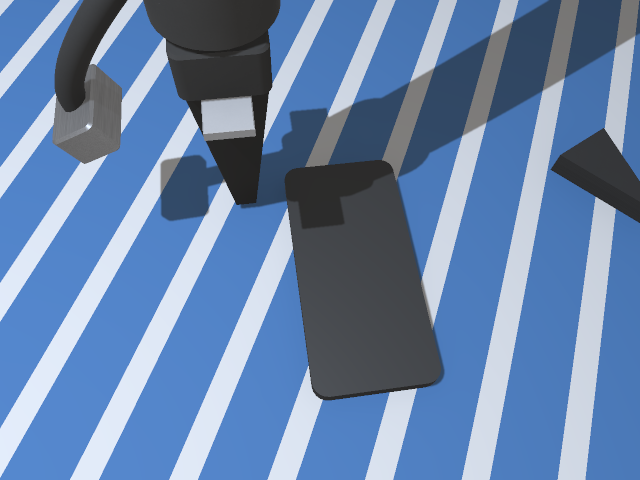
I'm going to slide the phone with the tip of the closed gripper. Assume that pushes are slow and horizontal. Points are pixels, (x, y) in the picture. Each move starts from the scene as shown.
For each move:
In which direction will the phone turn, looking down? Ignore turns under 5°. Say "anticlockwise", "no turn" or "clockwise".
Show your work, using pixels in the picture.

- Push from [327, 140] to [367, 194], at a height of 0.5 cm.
Center of mass: [355, 268]
Looking along the push, its line passes 3.9 cm left of the center of mass.
Pushing on the left turns it clockwise.
Answer: clockwise

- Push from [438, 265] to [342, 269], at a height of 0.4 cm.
Center of mass: [355, 268]
The line of the push goes through the center of mass.
That leaves almost no lever to turn it.
Answer: no turn

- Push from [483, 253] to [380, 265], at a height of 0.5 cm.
Center of mass: [355, 268]
The line of the push goes through the center of mass.
That leaves almost no lever to turn it.
Answer: no turn

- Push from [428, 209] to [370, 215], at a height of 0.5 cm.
Center of mass: [355, 268]
Looking along the push, its line passes 3.9 cm right of the center of mass.
Pushing on the right turns it counterclockwise.
Answer: anticlockwise

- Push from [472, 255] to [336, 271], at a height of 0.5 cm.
Center of mass: [355, 268]
The line of the push goes through the center of mass.
That leaves almost no lever to turn it.
Answer: no turn
